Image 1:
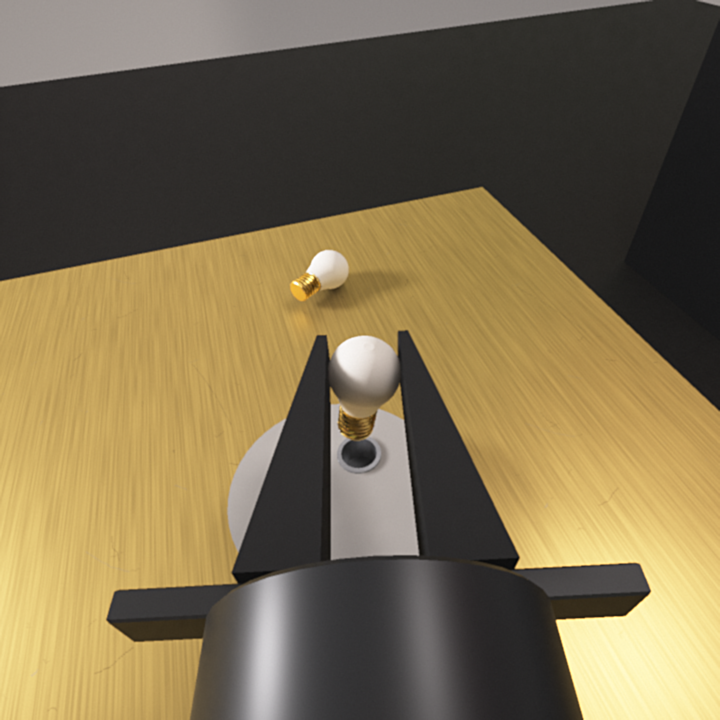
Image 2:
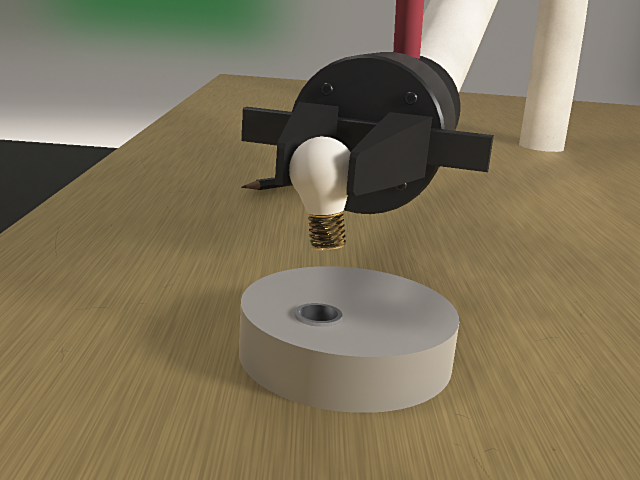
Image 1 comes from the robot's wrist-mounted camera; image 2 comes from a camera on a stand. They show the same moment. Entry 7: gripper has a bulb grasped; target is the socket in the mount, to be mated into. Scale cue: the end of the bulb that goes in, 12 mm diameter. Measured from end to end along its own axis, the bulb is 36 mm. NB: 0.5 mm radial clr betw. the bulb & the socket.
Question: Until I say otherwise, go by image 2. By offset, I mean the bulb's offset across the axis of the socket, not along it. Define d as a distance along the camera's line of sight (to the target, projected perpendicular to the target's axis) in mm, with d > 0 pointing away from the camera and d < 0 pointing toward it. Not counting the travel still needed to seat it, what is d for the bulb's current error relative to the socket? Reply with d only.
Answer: 4.7

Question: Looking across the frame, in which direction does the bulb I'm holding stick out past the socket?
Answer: To the right.

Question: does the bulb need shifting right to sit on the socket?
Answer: no

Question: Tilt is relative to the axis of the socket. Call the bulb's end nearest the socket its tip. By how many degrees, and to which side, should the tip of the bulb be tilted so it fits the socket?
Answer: 9° to the left

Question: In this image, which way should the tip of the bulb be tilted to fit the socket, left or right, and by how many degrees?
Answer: Left, 9 degrees

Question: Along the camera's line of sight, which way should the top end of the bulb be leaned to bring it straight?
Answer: Toward the camera

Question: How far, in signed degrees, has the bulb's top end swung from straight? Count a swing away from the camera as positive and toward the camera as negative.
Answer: +2°
